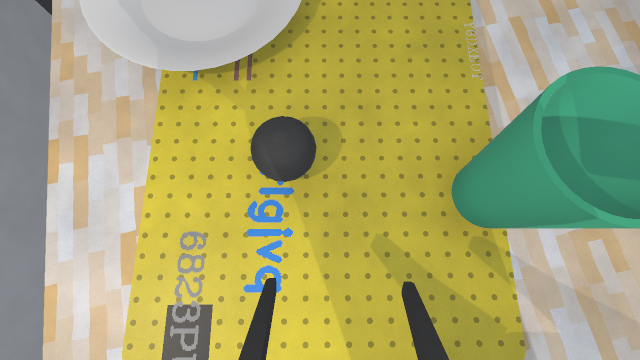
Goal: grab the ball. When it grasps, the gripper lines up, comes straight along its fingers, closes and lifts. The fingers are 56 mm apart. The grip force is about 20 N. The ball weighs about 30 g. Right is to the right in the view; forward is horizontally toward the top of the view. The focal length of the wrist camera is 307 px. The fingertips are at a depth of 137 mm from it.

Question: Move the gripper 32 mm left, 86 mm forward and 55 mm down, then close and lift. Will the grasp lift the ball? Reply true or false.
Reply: true

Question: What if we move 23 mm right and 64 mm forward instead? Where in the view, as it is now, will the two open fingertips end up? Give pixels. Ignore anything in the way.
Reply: [326, 147] and [439, 150]

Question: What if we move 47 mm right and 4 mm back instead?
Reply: [382, 292] and [509, 295]

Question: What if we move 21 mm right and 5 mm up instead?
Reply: [323, 284] and [454, 287]

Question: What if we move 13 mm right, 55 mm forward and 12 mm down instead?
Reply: [306, 171] and [413, 174]
